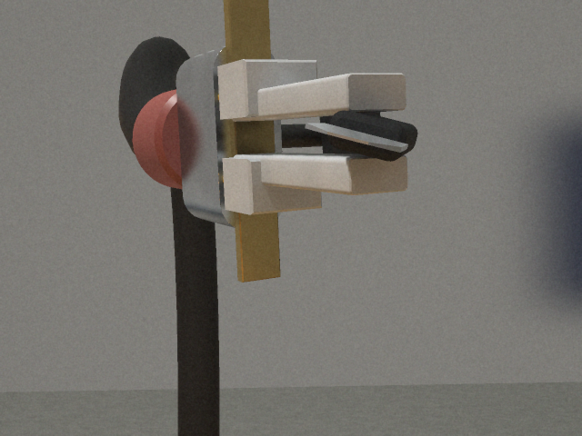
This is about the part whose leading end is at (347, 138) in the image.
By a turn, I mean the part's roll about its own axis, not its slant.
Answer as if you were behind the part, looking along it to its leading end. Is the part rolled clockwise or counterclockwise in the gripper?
counterclockwise
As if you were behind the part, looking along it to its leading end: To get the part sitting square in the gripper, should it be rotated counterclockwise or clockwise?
clockwise
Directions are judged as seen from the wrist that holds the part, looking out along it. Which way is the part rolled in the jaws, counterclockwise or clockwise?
counterclockwise
